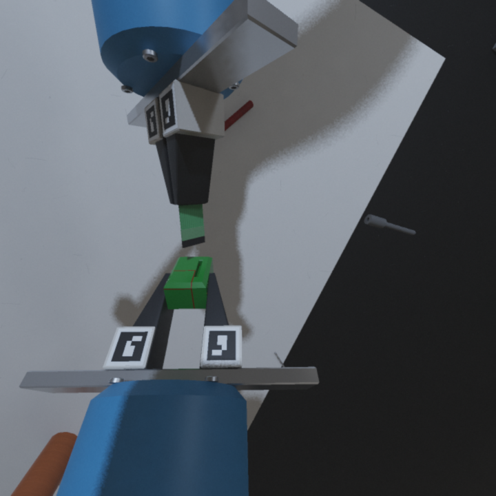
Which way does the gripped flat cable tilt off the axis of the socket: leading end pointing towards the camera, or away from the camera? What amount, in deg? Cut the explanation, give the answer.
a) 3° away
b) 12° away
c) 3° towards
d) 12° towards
d
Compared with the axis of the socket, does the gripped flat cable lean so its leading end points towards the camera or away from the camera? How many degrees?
towards, 12°
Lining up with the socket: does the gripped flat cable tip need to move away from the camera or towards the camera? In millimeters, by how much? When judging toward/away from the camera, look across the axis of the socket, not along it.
towards, 10 mm
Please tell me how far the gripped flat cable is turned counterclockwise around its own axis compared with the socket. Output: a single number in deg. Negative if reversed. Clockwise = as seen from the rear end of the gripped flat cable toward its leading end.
-40
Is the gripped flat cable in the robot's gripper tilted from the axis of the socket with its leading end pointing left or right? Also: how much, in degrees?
left, 2°
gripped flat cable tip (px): (194, 244)
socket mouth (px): (198, 267)
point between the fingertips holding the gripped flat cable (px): (189, 204)
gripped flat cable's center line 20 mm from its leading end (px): (191, 209)
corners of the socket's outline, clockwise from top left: (198, 260), (202, 260), (197, 276), (193, 276)
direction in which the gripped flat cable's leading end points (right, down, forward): [0.01, 0.95, 0.30]
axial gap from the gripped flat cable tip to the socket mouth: 10 mm
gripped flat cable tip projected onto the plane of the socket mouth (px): (196, 259)
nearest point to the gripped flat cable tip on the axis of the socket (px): (196, 252)
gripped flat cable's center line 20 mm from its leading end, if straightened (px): (190, 211)
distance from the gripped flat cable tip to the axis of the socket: 10 mm
